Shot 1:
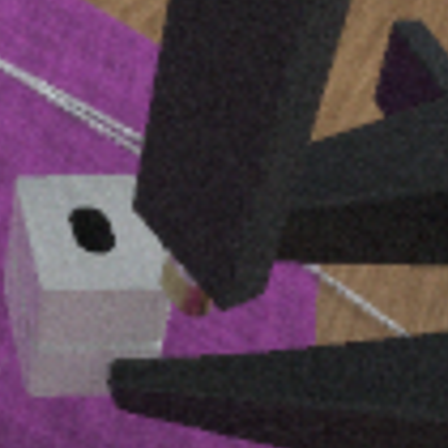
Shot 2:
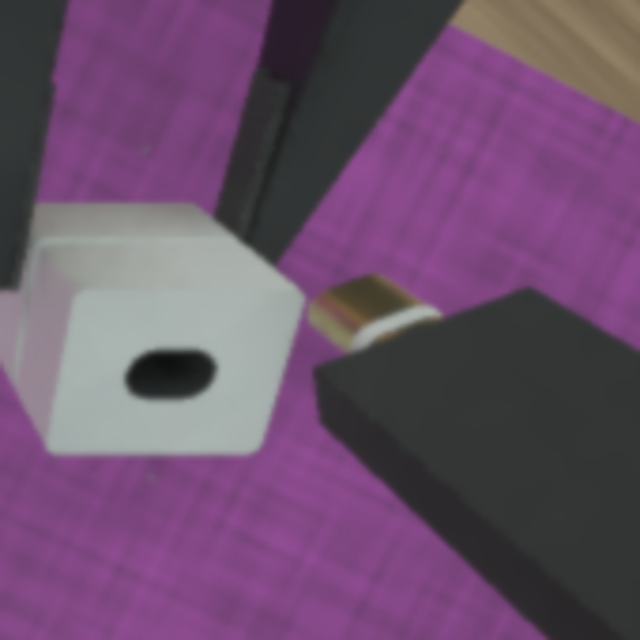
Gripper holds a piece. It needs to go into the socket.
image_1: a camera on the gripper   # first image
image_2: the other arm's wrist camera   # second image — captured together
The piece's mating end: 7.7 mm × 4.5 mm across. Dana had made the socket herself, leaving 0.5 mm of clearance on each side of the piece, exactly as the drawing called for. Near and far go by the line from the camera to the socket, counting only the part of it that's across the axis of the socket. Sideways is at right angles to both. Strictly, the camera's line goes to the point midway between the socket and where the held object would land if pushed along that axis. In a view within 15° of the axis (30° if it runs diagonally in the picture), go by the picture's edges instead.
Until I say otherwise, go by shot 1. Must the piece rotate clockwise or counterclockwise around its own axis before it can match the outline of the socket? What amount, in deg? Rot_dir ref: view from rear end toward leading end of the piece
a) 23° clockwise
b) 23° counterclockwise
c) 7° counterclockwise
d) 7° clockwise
a
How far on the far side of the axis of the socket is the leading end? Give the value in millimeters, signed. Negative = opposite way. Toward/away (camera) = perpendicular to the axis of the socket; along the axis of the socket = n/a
-9.0
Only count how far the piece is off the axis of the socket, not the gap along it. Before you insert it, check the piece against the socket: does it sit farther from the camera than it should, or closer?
Closer
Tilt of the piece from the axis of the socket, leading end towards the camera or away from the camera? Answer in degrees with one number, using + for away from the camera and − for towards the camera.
6
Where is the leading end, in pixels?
(184, 294)
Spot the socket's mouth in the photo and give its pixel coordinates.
(92, 229)
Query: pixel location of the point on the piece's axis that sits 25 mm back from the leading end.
(214, 168)
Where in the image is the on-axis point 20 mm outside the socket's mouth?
(110, 123)
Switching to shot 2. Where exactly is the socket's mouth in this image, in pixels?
(170, 374)
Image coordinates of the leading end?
(346, 300)
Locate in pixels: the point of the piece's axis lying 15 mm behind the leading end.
(468, 391)
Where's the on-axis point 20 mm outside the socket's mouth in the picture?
(275, 501)
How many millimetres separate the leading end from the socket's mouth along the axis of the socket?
1.9 mm
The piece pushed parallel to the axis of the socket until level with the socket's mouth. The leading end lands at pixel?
(335, 291)
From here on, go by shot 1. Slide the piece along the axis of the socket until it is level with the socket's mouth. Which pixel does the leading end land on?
(182, 304)
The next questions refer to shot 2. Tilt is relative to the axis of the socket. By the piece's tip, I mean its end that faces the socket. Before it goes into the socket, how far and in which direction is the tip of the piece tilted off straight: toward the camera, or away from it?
6° toward the camera
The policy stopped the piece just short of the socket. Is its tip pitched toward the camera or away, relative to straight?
Its tip is pitched toward the camera.
